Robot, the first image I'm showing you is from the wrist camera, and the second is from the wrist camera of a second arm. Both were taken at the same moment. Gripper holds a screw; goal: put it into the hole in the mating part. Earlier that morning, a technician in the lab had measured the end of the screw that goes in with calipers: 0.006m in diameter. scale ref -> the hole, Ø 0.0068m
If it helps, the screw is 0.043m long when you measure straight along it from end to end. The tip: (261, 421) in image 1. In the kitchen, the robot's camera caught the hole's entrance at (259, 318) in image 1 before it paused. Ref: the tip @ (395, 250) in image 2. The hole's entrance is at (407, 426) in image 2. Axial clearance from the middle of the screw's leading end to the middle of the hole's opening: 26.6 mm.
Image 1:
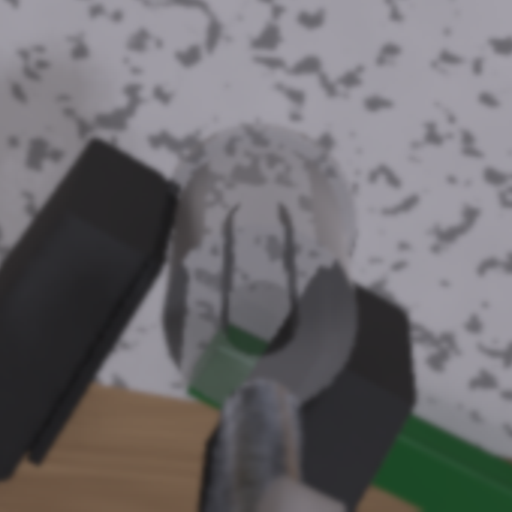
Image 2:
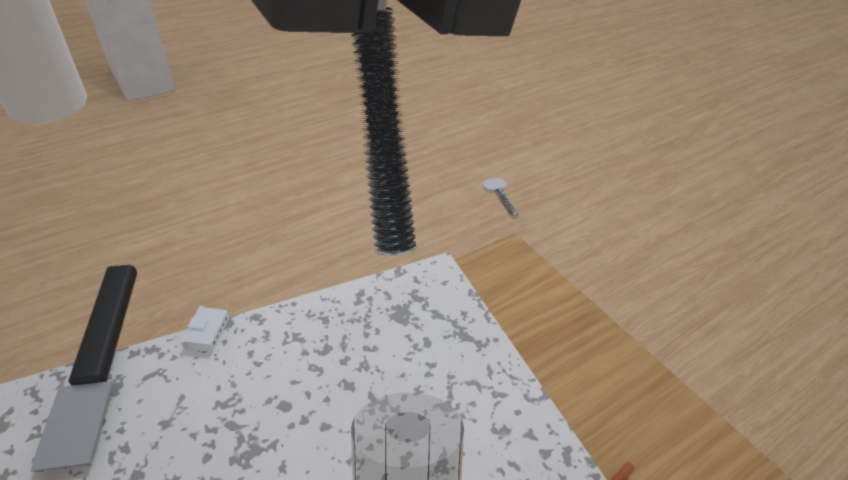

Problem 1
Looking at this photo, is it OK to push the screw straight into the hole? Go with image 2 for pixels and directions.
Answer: No. Swing the screw's rear end 6° to the right and 6° nearer to the camera, pivoting on its tip. Move the screw 1.9 mm to the right and 3.3 mm nearer to the camera. Then push it straight in.
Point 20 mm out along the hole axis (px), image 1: (261, 429)
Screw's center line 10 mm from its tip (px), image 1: (256, 473)
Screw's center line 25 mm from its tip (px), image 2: (376, 58)
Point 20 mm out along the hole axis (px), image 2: (409, 304)
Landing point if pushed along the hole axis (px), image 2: (395, 412)
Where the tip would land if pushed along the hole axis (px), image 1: (259, 274)
